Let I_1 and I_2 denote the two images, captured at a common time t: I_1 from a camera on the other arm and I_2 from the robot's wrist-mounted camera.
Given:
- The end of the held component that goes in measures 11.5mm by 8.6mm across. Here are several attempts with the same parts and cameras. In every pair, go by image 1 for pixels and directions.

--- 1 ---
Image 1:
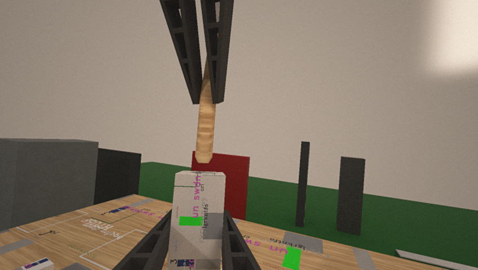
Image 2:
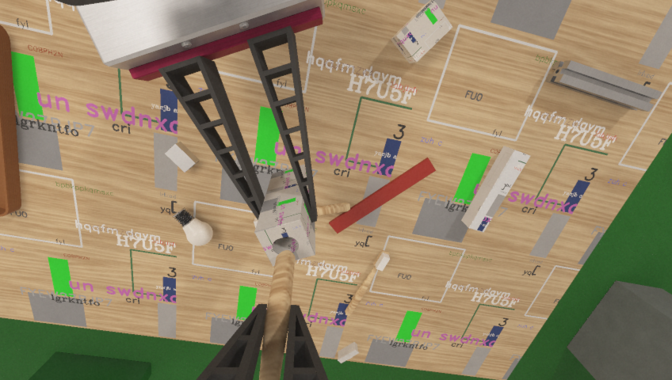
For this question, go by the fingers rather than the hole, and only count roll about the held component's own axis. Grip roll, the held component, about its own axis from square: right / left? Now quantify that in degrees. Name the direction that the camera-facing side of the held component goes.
23.3° right
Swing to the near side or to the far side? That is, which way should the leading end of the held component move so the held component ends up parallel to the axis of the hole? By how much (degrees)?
0.3° to the near side
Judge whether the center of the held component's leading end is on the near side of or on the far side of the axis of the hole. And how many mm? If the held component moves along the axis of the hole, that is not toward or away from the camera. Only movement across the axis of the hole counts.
1 mm to the far side
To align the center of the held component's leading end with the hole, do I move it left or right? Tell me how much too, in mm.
1 mm right
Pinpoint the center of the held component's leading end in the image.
(203, 162)
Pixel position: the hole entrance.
(203, 172)
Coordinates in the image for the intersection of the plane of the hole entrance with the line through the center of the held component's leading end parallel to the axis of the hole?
(202, 172)
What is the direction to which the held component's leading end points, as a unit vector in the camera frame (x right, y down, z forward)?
[-0.06, 0.99, -0.13]
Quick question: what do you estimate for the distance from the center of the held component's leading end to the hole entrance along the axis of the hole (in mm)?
6

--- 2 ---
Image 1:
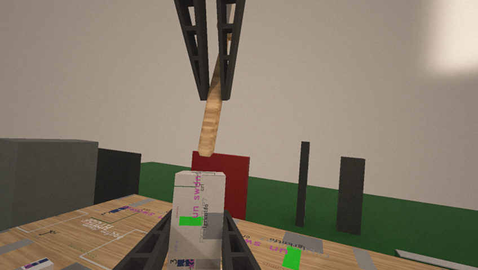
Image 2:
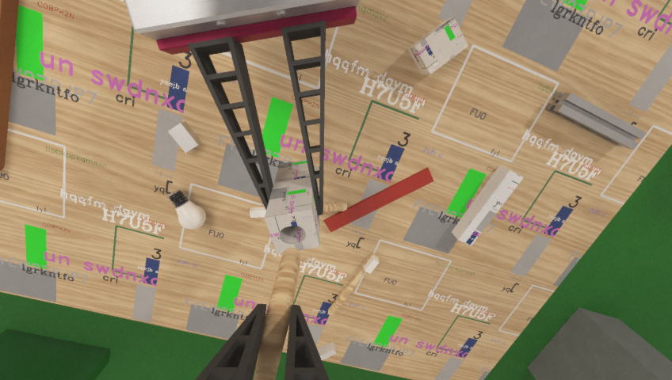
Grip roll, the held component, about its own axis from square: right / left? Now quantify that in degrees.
1.8° left
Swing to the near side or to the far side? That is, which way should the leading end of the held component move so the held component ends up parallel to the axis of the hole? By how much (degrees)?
2.2° to the far side
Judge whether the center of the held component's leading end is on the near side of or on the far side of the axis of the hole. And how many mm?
3 mm to the far side
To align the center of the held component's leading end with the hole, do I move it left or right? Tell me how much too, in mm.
0 mm
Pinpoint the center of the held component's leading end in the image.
(204, 156)
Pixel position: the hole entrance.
(203, 172)
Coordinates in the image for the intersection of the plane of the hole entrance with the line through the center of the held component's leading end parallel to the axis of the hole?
(203, 172)
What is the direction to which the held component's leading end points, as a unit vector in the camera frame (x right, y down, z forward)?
[-0.14, 0.97, -0.19]
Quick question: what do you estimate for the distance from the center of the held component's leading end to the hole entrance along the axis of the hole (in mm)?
11

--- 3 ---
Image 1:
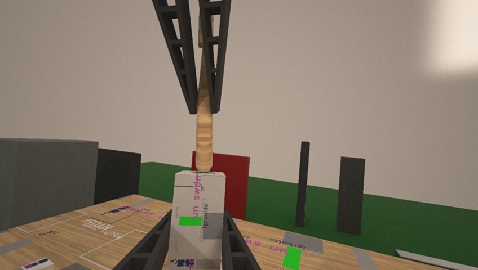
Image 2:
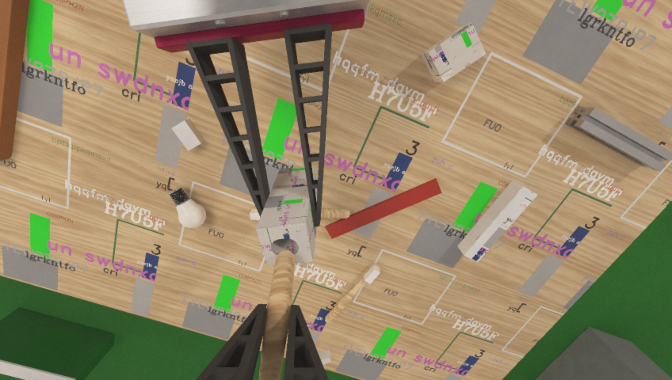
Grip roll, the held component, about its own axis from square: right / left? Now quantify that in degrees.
14.4° right
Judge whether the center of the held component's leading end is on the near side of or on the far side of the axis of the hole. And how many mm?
4 mm to the far side
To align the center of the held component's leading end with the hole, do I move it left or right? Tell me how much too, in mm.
0 mm
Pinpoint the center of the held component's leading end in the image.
(203, 171)
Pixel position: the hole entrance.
(203, 172)
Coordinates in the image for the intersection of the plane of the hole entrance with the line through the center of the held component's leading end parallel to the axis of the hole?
(203, 172)
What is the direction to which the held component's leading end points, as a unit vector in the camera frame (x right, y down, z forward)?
[0.01, 0.99, -0.13]
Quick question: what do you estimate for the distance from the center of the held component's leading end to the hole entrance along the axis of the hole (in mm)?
0

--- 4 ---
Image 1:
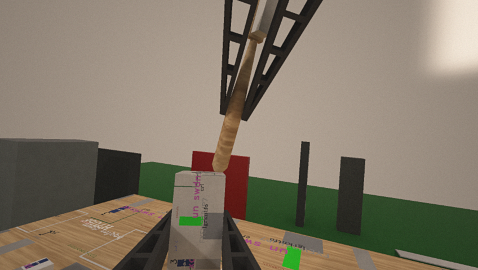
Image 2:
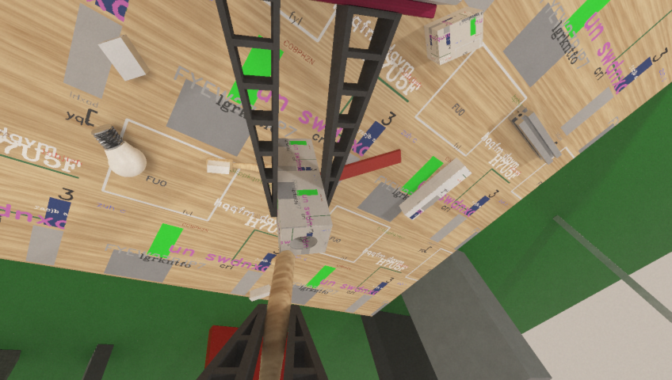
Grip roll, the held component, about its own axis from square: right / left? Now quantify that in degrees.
22.3° right
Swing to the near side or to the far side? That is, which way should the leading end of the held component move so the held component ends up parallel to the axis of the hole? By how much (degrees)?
17.4° to the near side
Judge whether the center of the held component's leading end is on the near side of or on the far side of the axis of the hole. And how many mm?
8 mm to the far side
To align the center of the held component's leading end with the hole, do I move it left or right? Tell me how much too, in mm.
10 mm left
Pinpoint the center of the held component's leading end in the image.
(218, 170)
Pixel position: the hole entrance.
(203, 172)
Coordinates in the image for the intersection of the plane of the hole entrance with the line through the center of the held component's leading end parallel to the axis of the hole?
(218, 172)
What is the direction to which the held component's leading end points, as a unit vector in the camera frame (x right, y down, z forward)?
[-0.27, 0.95, 0.14]
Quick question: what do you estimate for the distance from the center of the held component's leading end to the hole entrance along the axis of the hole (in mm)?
1

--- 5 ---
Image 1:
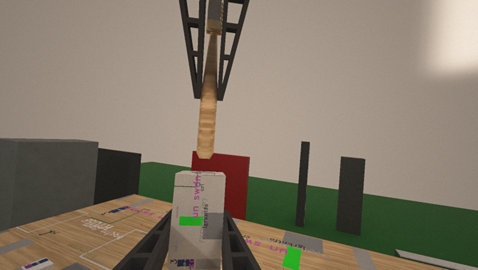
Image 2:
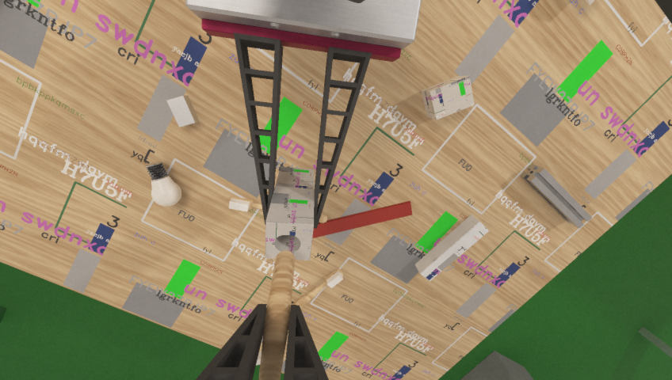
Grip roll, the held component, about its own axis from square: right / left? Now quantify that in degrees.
0.0°
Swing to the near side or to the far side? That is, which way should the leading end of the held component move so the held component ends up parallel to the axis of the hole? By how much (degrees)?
0.0°
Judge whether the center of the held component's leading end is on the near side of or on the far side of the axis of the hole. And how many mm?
0 mm
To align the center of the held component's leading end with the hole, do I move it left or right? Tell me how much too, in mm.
0 mm
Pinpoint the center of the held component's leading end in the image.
(204, 158)
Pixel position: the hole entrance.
(203, 172)
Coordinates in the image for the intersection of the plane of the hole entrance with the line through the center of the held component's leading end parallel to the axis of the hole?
(203, 172)
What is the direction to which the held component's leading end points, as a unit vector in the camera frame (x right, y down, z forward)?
[-0.05, 0.99, -0.13]
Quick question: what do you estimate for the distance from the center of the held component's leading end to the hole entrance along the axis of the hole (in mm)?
9

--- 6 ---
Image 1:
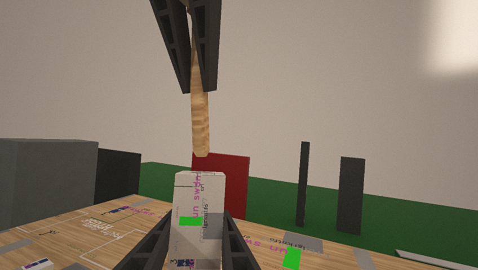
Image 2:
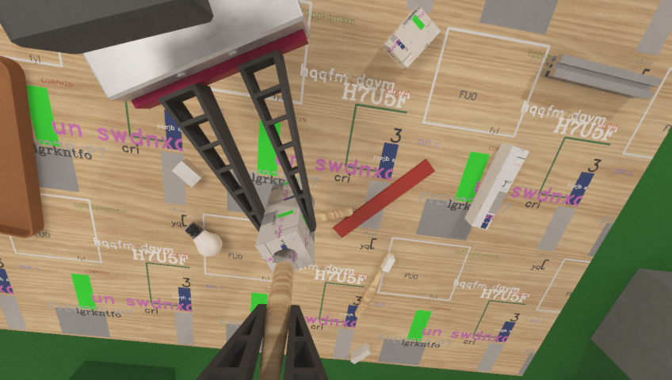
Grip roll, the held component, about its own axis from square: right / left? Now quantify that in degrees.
0.1° right
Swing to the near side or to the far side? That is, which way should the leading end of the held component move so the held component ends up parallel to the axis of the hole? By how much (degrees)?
9.6° to the near side
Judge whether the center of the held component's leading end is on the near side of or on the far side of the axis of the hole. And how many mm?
3 mm to the near side
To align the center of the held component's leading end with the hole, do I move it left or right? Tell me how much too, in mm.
2 mm right
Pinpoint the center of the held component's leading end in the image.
(201, 156)
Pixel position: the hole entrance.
(203, 172)
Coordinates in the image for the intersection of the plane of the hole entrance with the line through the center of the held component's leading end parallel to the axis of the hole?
(200, 172)
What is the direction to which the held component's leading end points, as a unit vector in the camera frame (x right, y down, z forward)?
[0.03, 1.00, 0.05]
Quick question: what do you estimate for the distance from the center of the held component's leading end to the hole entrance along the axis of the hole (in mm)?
11
